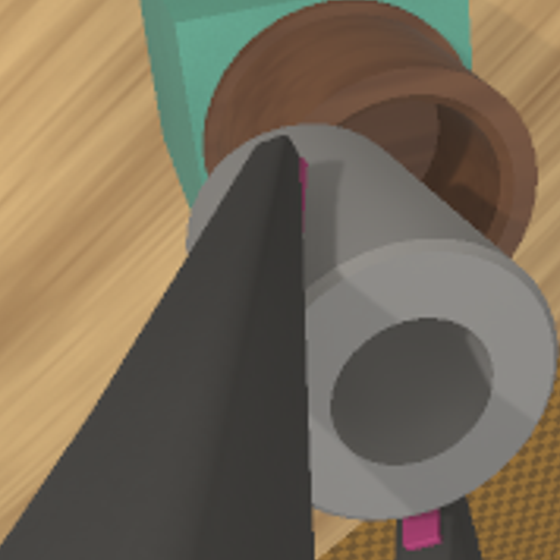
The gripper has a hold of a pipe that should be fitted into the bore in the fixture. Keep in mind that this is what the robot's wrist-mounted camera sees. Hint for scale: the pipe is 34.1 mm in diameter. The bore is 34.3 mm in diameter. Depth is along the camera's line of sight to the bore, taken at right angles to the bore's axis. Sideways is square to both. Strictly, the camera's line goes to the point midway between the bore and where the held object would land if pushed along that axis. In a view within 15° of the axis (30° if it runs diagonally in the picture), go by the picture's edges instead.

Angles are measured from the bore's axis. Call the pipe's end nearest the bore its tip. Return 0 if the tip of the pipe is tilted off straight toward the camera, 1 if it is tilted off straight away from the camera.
1
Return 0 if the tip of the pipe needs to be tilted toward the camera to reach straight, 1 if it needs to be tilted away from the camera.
0
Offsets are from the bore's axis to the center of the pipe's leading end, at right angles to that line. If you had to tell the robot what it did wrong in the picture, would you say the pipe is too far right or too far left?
I'd say it's too far left.
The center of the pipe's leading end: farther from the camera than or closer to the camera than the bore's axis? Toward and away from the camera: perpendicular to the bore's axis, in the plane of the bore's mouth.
closer
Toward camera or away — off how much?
8.5 mm toward the camera.
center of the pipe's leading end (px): (304, 238)
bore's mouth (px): (403, 210)
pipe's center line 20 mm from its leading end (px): (343, 295)
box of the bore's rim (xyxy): [293, 105, 504, 306]
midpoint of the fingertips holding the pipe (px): (355, 276)
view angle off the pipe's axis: 26 degrees
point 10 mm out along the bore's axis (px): (428, 241)
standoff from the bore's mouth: 0.39 cm
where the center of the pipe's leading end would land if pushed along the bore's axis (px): (297, 225)
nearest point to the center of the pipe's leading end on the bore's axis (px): (412, 222)
